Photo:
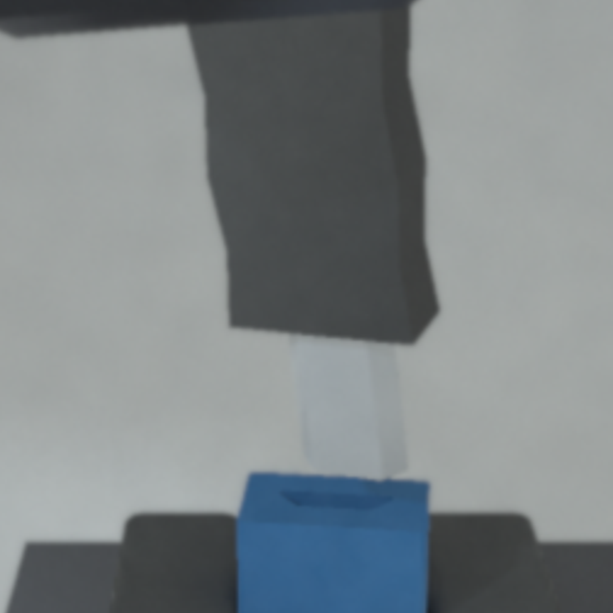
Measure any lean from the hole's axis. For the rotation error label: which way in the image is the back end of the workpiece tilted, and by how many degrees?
Left, 6°

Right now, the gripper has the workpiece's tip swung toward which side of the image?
Right

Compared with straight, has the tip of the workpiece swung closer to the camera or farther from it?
farther

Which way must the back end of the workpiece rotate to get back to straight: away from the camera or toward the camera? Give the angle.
Away from the camera, 2°

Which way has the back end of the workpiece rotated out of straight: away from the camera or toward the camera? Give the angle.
Toward the camera, 2°

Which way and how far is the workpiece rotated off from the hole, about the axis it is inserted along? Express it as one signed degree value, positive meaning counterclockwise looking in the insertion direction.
-19°

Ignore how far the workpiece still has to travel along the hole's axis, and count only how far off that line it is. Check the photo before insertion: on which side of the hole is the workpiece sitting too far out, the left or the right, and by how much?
The right, 1 mm

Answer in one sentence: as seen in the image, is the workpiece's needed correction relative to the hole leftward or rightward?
Its needed correction is leftward.

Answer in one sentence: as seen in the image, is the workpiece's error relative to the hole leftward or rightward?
Its error is rightward.

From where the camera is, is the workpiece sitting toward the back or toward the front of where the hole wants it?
front

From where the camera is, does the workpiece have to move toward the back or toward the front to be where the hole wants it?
back
